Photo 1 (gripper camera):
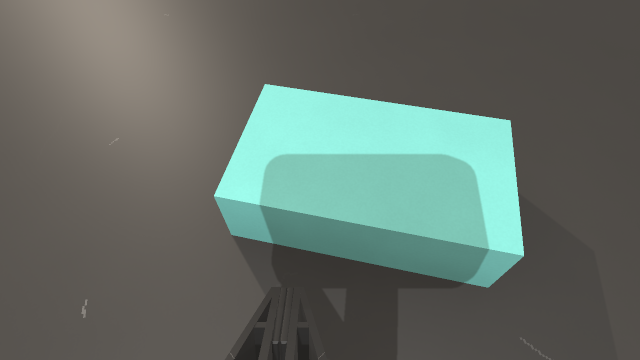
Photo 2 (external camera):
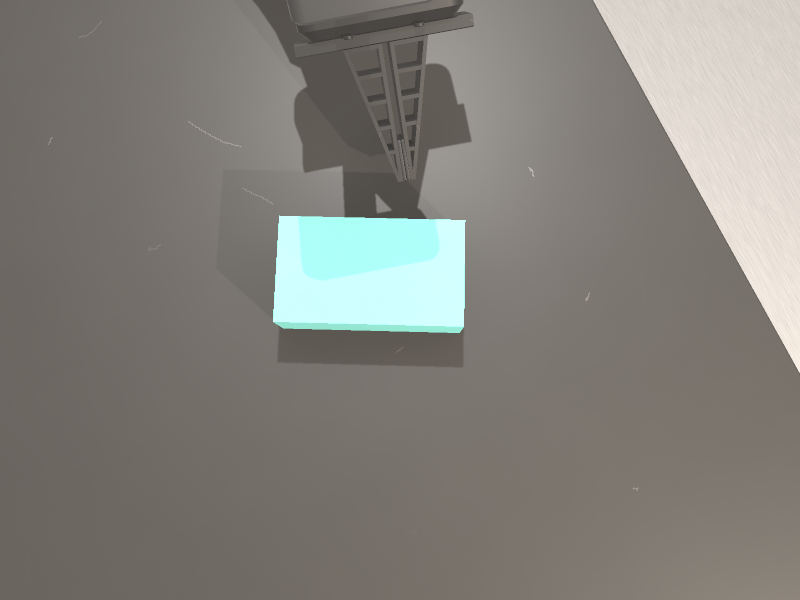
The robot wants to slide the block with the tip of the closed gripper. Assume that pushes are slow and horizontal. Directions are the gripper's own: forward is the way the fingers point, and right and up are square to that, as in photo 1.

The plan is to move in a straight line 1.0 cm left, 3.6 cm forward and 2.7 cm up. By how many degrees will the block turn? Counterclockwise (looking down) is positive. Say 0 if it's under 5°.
-20

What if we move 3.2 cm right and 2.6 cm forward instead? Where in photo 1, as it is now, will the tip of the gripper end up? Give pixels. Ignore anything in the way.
[381, 260]

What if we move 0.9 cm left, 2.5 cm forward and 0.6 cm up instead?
[267, 247]

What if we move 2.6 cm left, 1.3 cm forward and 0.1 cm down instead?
[214, 283]

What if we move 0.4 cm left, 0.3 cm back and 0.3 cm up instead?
[272, 307]

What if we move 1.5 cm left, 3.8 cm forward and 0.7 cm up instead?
[256, 227]
